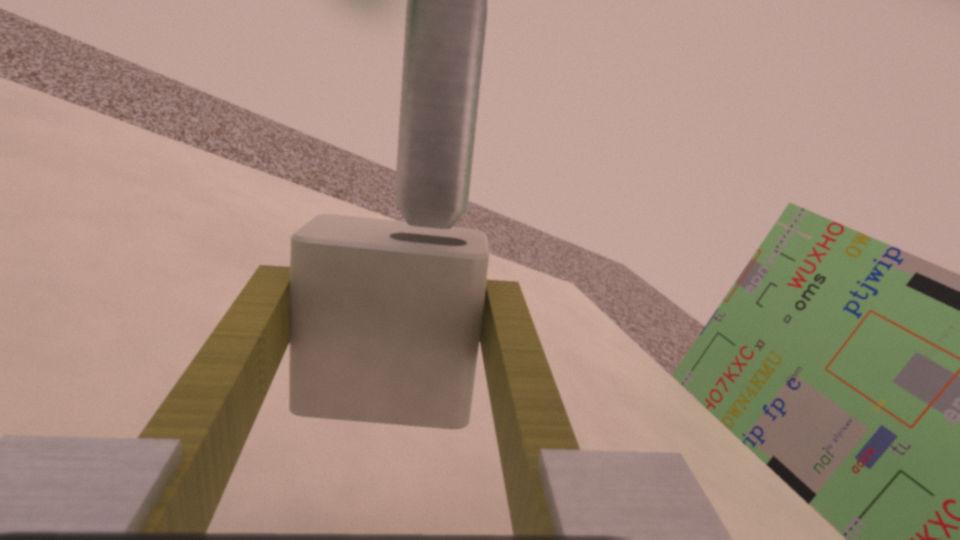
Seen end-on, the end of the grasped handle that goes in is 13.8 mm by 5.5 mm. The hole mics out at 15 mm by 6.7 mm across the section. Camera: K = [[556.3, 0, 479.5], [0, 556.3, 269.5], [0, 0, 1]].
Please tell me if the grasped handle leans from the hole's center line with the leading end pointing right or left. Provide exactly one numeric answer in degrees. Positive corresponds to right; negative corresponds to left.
0

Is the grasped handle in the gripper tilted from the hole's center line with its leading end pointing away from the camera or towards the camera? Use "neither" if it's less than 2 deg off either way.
neither

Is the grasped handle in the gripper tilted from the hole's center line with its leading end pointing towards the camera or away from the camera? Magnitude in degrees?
0 deg

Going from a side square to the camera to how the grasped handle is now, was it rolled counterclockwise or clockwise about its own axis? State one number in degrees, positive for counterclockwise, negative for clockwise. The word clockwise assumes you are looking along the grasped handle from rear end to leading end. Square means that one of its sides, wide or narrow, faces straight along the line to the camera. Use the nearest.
-3

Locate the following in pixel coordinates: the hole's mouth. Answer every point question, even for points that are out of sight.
(428, 239)

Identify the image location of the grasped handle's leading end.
(429, 225)

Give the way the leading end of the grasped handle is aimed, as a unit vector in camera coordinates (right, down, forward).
[-0.11, 0.95, 0.29]

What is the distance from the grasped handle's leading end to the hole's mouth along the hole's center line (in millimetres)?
2.8 mm

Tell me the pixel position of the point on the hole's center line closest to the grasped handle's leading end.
(429, 225)

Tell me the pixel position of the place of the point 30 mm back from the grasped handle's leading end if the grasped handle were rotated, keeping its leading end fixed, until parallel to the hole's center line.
(443, 58)

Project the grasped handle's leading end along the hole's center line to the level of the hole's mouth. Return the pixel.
(428, 239)

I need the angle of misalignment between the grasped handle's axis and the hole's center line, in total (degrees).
0 deg
